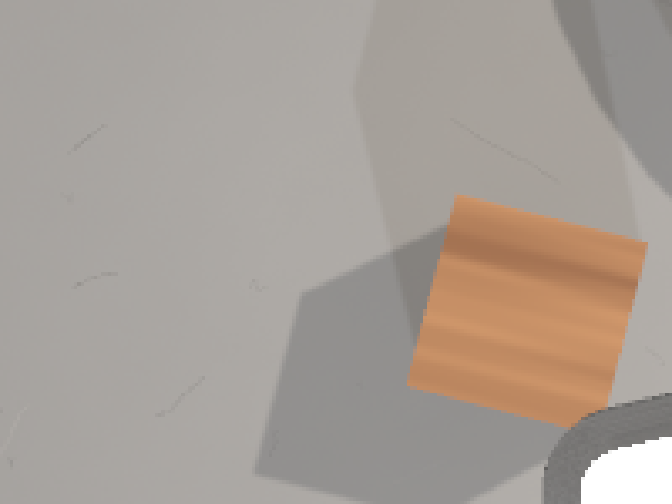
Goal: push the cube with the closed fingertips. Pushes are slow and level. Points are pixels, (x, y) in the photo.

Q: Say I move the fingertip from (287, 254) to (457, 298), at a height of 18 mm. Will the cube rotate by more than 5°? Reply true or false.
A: false
